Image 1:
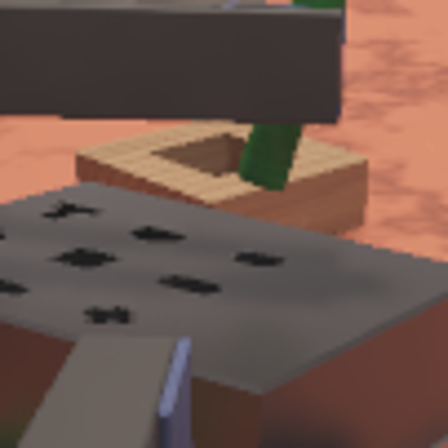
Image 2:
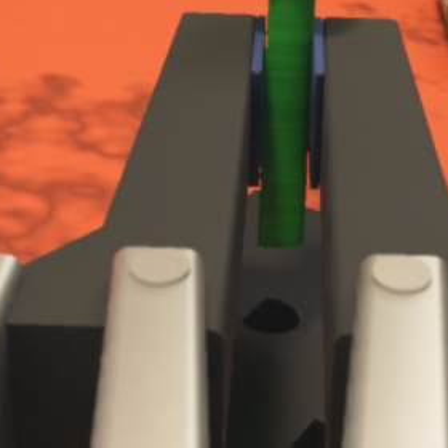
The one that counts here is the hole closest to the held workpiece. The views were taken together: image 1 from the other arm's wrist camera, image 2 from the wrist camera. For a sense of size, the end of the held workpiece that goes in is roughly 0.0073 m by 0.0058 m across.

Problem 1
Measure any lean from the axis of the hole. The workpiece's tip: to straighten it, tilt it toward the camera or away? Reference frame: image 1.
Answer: Away, by 2°.
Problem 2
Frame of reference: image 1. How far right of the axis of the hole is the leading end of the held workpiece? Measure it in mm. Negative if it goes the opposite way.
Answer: -1
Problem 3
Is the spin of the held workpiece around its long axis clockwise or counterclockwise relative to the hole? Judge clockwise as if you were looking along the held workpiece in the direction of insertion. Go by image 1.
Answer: counterclockwise
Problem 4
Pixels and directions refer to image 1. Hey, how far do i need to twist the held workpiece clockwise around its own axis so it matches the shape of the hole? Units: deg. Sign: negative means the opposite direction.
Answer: 28
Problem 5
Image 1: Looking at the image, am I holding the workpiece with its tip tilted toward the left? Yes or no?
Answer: Yes
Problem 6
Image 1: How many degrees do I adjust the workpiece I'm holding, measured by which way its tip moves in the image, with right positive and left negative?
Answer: 14°
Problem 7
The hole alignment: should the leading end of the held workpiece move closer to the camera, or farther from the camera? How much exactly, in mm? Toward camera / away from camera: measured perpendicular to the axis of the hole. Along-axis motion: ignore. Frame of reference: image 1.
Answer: 1 mm closer
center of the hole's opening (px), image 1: x=259, y=258
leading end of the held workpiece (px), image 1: x=260, y=182
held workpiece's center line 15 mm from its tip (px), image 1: x=291, y=84
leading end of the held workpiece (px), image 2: x=274, y=239
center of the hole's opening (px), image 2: x=269, y=315
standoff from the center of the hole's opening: 11 mm
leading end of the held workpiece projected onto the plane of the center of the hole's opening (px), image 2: x=265, y=317
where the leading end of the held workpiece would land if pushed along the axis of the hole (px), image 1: x=256, y=256
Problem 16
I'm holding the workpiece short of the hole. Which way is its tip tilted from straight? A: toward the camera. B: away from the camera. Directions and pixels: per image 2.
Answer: A
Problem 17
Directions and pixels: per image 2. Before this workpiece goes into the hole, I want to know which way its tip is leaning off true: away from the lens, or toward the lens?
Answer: Toward the lens
